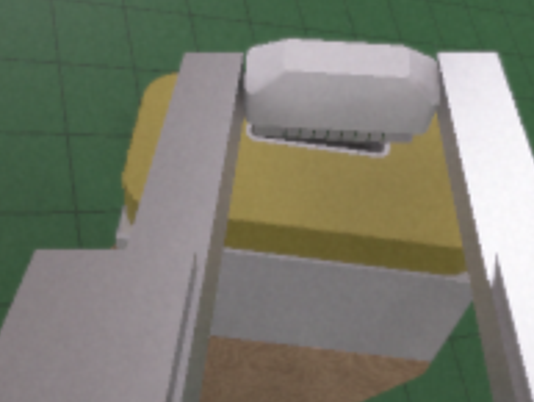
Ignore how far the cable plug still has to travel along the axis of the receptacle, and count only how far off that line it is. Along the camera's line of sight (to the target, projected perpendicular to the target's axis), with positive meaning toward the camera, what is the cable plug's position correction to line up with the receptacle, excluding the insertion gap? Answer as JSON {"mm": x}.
{"mm": -19}
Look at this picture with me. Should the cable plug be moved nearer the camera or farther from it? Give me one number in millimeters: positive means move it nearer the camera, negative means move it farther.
-19 mm
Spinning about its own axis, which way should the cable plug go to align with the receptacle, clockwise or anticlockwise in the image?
It should go clockwise.
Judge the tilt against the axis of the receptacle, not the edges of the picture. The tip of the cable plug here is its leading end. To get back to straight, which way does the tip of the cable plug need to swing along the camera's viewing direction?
Toward the camera
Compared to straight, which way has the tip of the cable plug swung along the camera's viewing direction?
Away from the camera
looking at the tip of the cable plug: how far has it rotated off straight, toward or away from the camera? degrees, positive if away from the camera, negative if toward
+5°
